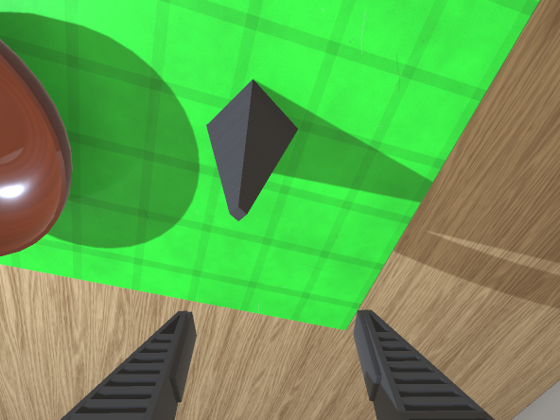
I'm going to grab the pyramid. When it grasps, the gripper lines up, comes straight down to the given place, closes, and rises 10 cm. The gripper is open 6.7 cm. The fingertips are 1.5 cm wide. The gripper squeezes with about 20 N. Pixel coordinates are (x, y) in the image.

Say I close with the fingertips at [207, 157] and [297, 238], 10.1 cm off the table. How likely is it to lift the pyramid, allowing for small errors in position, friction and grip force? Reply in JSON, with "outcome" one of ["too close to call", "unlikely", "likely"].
{"outcome": "likely"}
